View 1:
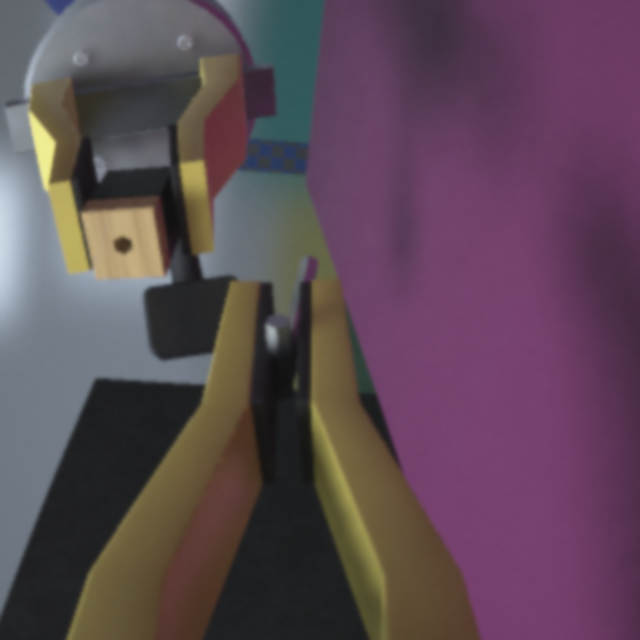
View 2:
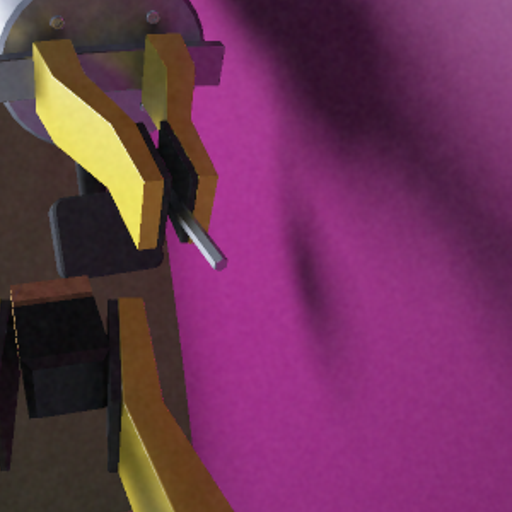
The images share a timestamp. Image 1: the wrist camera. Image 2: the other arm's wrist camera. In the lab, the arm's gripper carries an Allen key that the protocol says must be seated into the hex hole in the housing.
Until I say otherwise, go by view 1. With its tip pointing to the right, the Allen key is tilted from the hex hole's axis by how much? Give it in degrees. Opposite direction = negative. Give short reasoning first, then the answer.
Tip at (309, 262)
30 mm back along its center line: (289, 352)
If it were straight, that would be at (307, 349)
The difference has a component of 15.8 px to the left
At about 5.57 px/mm, that's 15.8 / 5.57 = 2.8 mm
Its tail end leans asin(2.8 / 30) = 5° that way, so its tip points to the right
Answer: 5

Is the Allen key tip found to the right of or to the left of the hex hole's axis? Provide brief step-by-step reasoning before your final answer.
Tip at (309, 262), hex hole at (123, 245)
Gap along the axis ≈ 2.0 mm
Pushed straight in, it lands at (309, 257)
Its miss has a component of 184.7 px to the right
Scale that way ≈ 4.65 px/mm
Offset = 184.7 / 4.65 = 39.7 mm
Answer: right

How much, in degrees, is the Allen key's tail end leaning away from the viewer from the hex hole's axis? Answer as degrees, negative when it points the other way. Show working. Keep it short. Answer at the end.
Tip at (309, 262)
30 mm back along its center line: (289, 352)
If it were straight, that would be at (307, 349)
The difference has a component of 8.1 px away from the viewer
At about 4.51 px/mm, that's 8.1 / 4.51 = 1.8 mm
Its tail end leans asin(1.8 / 30) = 3° that way, so its tip points toward the viewer
Answer: 3

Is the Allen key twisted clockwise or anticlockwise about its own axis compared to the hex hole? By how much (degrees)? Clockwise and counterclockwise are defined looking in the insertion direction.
Can't tell exactly from this view: somewhere between 5° clockwise and 24° anticlockwise. A closer look or another angle would help.
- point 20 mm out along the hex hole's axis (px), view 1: (100, 296)
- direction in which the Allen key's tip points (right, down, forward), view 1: [0.10, -0.63, 0.77]
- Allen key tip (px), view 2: (221, 265)
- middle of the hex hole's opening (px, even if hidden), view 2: (50, 309)
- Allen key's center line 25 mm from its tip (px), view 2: (177, 207)
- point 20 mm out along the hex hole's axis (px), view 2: (38, 257)
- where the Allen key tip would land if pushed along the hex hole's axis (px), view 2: (224, 270)

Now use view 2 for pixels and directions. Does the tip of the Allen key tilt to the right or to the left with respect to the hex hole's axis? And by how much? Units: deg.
right, 5°

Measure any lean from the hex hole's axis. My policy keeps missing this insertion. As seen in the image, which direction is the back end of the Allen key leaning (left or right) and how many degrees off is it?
Left, 5 degrees
